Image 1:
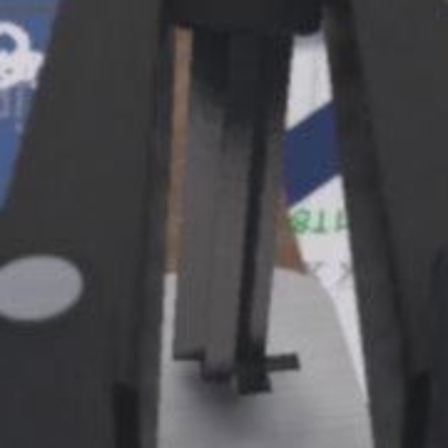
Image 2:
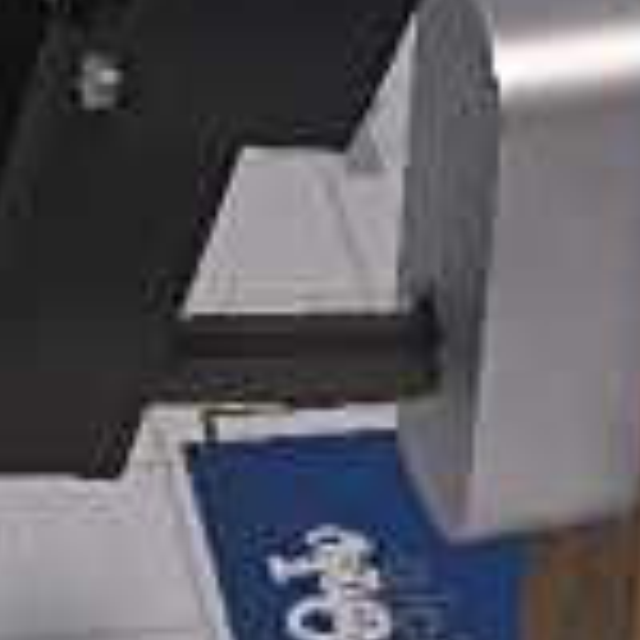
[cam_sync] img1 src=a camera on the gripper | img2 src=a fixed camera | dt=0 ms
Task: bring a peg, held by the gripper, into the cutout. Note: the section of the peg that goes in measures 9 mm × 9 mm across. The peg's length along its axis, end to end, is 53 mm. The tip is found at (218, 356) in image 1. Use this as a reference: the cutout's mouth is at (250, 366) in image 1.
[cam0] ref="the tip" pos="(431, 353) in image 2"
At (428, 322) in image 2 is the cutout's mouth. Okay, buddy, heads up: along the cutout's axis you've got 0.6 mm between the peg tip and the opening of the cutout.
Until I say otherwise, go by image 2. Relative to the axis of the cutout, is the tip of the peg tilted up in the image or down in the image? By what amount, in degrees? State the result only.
Down, 6°
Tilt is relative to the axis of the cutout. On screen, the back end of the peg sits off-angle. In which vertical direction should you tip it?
Down
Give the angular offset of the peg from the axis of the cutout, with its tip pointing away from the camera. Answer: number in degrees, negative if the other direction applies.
-2
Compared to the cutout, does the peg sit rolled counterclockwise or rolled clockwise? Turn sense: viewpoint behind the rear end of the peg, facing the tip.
Clockwise
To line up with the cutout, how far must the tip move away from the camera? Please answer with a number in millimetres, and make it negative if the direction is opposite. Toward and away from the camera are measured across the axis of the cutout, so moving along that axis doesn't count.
+1.5
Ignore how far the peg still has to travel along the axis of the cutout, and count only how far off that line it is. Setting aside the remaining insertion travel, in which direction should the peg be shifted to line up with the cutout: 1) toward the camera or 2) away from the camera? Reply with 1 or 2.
2
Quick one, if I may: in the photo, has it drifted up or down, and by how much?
Down, 2.9 mm
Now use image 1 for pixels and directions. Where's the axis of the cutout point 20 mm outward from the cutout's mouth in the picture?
(245, 177)
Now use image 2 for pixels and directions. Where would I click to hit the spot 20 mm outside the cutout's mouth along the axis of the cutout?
(221, 351)
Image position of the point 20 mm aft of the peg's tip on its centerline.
(220, 359)
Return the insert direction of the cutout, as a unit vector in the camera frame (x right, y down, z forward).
[0.97, -0.13, 0.18]
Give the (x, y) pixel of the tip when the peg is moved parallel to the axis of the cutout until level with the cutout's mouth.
(437, 353)
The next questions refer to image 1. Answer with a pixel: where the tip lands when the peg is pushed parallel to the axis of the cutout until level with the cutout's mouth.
(218, 361)
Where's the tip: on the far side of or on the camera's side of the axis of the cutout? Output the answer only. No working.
Far side
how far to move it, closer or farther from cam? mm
closer, 1.1 mm
